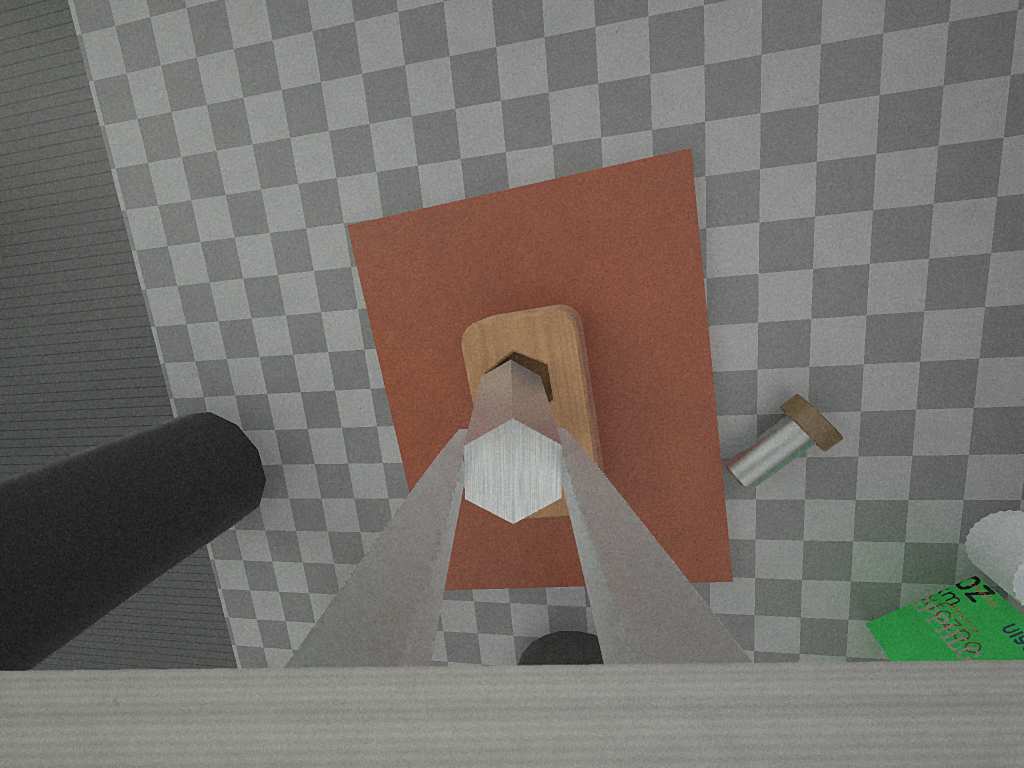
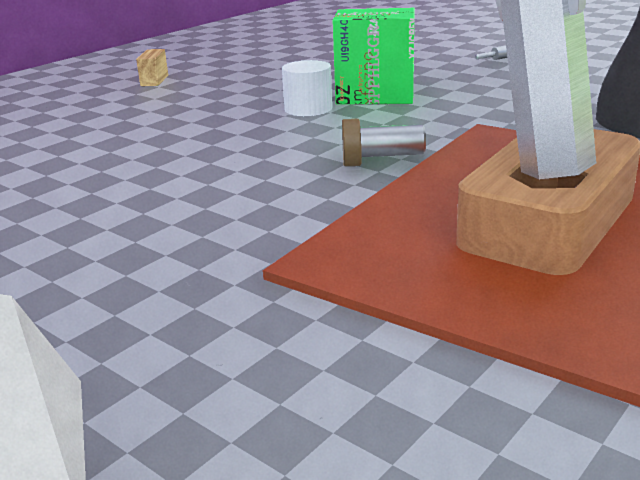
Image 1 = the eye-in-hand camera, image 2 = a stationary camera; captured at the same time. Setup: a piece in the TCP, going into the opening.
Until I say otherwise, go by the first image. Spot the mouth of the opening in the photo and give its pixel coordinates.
[519, 386]

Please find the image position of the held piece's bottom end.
[510, 392]

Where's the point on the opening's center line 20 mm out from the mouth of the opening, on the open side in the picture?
[510, 398]

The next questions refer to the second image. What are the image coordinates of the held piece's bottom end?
[558, 167]

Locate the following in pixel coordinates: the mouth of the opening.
[546, 174]

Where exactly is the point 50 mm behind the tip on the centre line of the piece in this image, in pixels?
[545, 42]

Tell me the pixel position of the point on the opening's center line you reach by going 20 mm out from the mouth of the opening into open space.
[551, 126]

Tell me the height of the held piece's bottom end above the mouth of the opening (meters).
0.0029 m

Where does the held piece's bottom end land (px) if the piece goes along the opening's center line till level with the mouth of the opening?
[557, 174]

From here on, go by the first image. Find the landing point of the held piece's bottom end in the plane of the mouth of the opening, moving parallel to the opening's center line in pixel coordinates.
[512, 391]

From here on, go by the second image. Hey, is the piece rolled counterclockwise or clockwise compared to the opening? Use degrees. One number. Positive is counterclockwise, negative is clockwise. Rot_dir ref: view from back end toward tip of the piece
-10

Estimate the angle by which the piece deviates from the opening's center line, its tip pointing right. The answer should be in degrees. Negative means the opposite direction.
11

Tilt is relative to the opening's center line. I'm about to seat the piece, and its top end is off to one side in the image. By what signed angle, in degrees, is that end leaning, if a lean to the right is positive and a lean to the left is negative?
-11°

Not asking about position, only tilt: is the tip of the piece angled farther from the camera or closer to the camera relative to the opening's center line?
closer

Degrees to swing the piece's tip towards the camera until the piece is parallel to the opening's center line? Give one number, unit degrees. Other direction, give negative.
-5

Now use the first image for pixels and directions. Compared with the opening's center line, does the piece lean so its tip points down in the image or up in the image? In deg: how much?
down, 1°

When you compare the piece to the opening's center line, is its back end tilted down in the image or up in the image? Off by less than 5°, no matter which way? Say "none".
none
